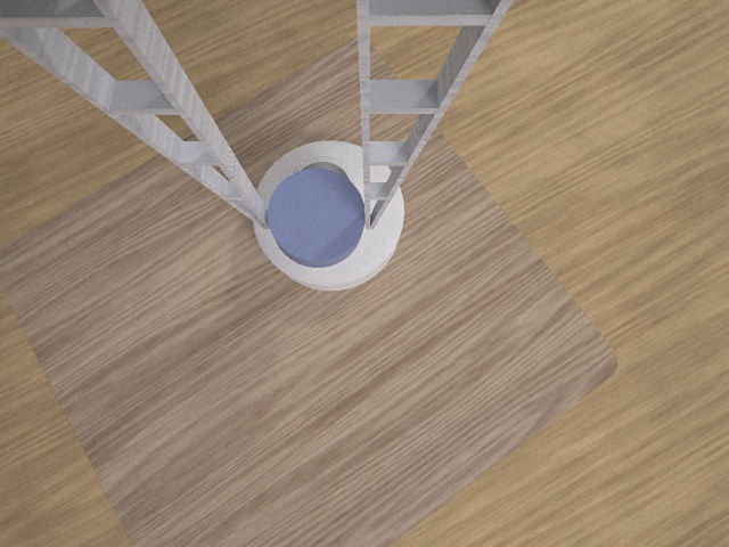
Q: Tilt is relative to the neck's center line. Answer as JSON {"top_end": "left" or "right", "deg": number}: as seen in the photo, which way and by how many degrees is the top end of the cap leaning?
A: {"top_end": "right", "deg": 6}
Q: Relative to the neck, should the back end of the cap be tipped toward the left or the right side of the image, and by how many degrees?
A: Toward the left side, 6 degrees
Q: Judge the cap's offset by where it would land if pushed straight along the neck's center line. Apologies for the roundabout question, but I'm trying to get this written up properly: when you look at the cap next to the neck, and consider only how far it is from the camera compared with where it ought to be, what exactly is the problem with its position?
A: It's too close to the camera
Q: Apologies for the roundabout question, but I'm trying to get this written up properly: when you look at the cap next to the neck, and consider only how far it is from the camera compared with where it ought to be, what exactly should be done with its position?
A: Move it farther from the camera
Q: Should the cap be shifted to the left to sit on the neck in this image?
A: No
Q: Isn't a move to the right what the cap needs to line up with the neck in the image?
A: Yes
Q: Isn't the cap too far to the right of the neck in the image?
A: No
